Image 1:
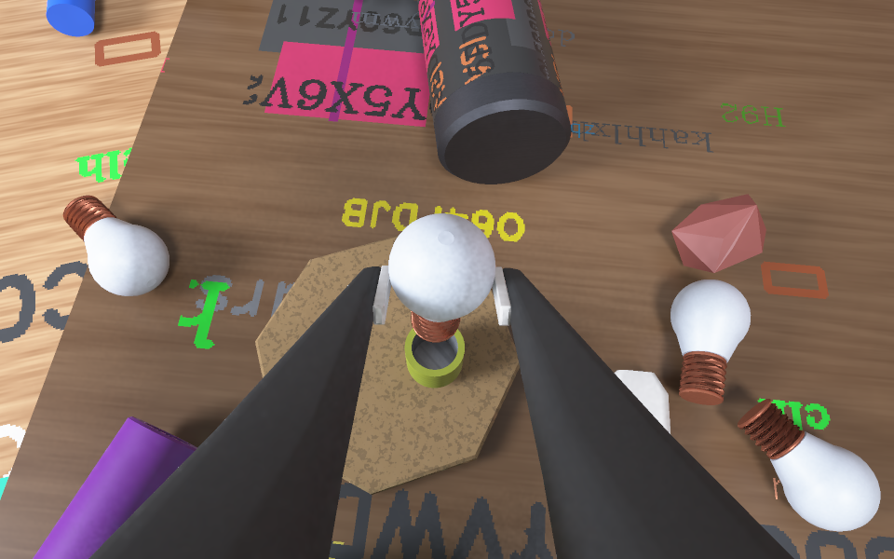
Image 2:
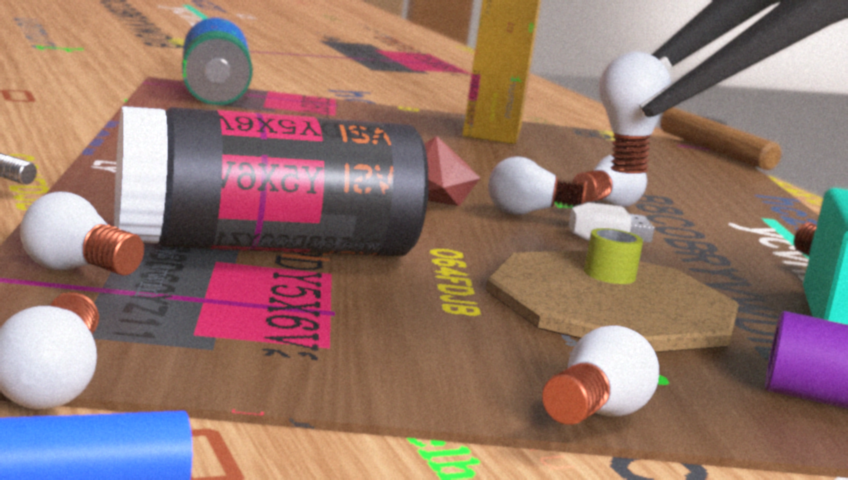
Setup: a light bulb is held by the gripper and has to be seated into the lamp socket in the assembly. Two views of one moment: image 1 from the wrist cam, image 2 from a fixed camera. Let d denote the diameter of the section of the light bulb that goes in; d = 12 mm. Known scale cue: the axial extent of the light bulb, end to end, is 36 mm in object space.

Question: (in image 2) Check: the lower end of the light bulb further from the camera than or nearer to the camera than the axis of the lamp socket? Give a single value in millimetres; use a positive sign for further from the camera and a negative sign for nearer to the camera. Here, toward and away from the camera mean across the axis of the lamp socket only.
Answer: 0.1
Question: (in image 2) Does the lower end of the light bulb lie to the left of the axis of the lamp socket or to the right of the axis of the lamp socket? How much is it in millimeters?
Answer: 0.0 mm
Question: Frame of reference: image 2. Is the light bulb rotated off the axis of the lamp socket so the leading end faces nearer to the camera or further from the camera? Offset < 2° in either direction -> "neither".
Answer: neither
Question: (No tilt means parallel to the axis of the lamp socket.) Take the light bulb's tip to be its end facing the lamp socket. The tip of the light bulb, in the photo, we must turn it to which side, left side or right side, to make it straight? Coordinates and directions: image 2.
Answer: left
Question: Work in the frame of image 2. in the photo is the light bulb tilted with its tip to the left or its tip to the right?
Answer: right
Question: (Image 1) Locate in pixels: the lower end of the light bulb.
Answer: (435, 320)
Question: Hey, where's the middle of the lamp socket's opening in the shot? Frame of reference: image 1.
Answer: (434, 347)
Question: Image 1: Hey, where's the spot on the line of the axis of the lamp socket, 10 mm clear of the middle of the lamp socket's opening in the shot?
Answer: (434, 335)
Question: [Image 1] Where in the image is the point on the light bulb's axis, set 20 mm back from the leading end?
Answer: (440, 280)
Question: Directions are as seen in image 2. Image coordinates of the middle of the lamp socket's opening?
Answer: (616, 235)
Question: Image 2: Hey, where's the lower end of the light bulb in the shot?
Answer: (629, 170)
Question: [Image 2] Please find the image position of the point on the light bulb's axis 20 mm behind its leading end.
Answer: (633, 106)
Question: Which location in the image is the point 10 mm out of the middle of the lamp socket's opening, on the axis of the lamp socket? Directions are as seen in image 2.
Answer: (622, 205)
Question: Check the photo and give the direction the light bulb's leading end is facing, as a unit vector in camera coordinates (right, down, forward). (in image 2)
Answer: [-0.03, 0.97, 0.25]
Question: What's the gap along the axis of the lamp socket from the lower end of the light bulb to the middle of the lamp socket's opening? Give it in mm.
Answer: 21.3 mm
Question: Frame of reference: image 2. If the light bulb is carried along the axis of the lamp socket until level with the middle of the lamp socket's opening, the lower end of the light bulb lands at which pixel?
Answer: (616, 235)
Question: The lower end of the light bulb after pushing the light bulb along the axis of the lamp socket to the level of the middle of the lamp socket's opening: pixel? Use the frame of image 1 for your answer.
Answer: (434, 347)
